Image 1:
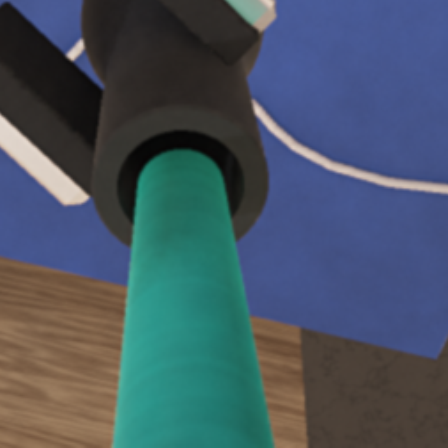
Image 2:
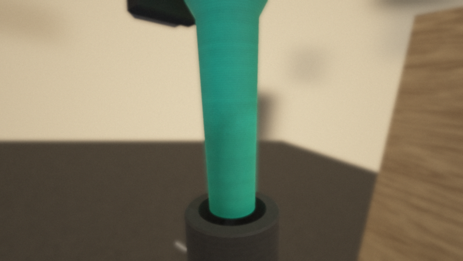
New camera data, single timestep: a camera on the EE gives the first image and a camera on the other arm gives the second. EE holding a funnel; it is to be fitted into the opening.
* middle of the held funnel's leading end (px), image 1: (180, 187)
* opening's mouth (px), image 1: (180, 187)
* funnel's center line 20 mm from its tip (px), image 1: (186, 297)
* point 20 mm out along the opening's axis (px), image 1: (186, 296)
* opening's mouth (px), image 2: (232, 206)
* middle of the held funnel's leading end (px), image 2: (232, 206)
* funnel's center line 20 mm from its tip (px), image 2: (230, 122)
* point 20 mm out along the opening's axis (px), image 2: (230, 123)
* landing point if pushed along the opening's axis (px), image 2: (232, 206)
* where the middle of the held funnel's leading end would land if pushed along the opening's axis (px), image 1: (180, 187)
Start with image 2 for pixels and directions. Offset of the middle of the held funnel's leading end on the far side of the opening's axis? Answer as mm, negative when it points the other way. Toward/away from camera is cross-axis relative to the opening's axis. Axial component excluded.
0.0
